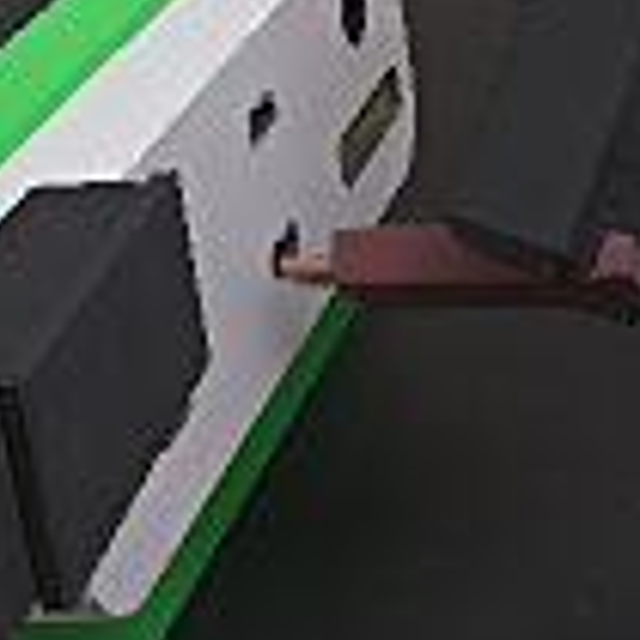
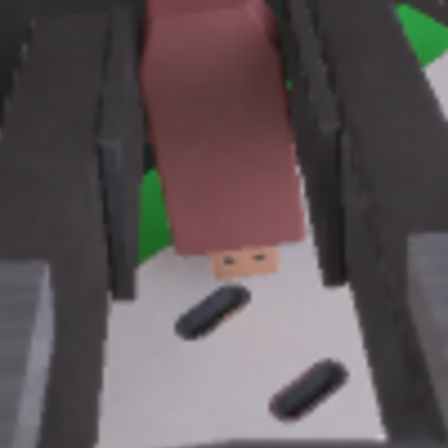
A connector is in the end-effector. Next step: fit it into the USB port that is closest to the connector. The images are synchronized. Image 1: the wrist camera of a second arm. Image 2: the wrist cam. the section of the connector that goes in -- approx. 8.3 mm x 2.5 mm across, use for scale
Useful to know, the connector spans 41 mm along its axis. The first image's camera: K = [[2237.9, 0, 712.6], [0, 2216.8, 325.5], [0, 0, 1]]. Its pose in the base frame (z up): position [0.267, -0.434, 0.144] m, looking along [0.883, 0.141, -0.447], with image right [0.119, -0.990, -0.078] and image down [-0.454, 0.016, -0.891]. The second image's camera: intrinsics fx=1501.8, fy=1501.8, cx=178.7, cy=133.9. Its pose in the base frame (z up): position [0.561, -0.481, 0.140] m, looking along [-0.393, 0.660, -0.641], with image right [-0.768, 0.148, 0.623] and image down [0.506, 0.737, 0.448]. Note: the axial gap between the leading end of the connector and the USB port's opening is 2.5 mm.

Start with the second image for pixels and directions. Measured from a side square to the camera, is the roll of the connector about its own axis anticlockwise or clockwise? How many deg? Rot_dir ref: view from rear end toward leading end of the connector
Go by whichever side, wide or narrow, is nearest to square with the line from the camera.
4° clockwise
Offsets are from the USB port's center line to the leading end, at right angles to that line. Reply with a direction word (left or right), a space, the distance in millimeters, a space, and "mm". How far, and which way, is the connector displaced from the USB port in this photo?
right 5 mm
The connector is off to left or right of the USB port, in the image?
Right
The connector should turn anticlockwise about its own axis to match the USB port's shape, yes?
Yes
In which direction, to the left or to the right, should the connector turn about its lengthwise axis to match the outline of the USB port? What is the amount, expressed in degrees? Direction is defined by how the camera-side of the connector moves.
38° right
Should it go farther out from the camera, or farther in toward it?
Farther in toward the camera, 3 mm.
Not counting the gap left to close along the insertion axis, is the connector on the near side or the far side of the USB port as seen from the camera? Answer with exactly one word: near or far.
far
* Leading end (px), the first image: [292, 271]
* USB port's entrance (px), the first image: [285, 250]
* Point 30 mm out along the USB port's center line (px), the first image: [534, 245]
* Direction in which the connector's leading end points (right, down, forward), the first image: [-0.99, 0.02, 0.14]
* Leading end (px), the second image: [246, 270]
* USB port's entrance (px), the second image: [213, 311]
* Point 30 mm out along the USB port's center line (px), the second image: [175, 124]
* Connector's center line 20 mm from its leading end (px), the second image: [225, 148]
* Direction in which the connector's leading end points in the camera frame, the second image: [0.15, 0.74, 0.66]
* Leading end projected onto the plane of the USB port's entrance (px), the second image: [249, 285]
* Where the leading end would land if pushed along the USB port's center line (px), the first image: [271, 272]
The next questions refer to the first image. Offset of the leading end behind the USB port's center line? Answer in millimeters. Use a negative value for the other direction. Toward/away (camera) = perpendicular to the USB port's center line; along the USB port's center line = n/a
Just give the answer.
-5
